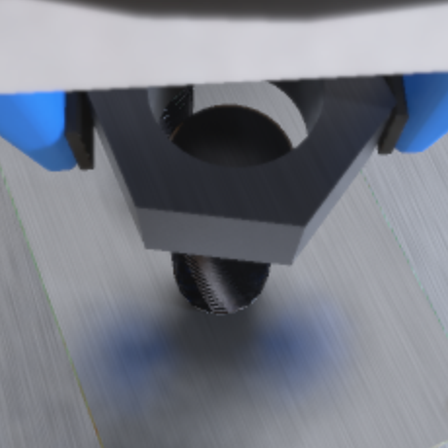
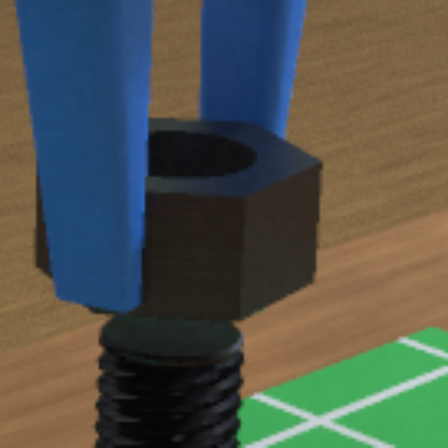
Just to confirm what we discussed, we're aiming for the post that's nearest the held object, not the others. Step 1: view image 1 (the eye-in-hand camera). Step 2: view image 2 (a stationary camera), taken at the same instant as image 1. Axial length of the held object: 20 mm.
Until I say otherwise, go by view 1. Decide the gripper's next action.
It's lined up and straight, so guide it straight on.
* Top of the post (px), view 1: (229, 164)
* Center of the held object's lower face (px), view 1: (231, 141)
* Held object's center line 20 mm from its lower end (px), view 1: (235, 86)
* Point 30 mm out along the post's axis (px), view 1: (236, 86)
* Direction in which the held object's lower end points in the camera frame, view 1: [-0.01, 0.37, 0.93]
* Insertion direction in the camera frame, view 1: [-0.02, 0.36, 0.93]
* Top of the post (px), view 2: (172, 331)
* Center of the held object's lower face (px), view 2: (173, 275)
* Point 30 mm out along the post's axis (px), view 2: (180, 154)
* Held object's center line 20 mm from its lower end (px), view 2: (178, 156)
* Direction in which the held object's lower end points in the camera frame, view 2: [0.00, 0.94, 0.34]
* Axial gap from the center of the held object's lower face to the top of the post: 9.6 mm
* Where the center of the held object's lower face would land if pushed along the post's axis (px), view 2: (170, 330)
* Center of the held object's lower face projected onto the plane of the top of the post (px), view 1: (229, 162)
